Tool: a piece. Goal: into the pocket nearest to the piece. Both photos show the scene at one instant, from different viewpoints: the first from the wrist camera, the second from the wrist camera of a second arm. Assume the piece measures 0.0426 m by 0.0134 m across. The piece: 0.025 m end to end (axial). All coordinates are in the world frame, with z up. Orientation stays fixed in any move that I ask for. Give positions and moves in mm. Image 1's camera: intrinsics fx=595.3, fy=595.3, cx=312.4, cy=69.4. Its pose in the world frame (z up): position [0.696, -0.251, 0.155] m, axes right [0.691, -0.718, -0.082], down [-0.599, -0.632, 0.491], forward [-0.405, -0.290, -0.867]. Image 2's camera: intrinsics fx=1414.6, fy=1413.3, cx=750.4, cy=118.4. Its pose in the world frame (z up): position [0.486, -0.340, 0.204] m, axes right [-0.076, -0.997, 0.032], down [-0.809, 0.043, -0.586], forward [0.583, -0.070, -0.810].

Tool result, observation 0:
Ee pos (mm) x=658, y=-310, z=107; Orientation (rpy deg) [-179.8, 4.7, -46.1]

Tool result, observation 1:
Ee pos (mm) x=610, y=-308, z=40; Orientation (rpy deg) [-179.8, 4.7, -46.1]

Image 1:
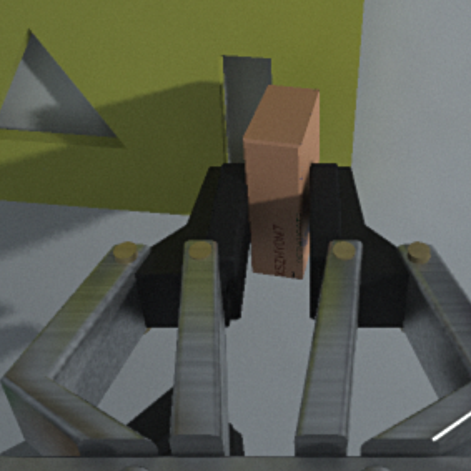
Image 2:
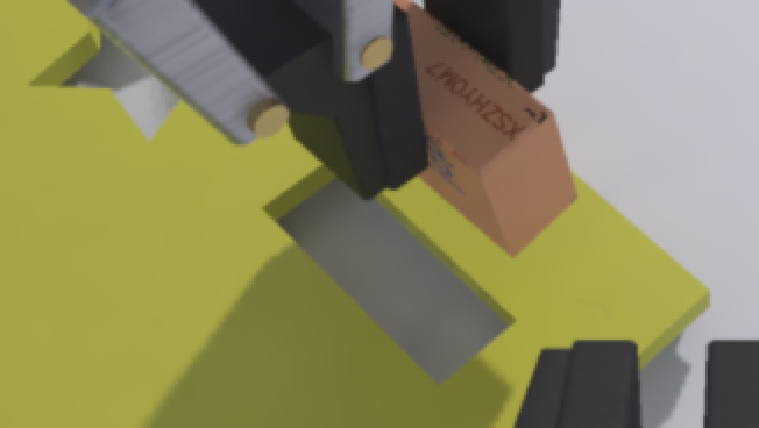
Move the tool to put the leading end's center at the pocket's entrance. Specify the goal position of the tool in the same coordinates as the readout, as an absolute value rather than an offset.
x=599, y=-297, z=26
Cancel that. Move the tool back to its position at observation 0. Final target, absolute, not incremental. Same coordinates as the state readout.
x=658, y=-310, z=107
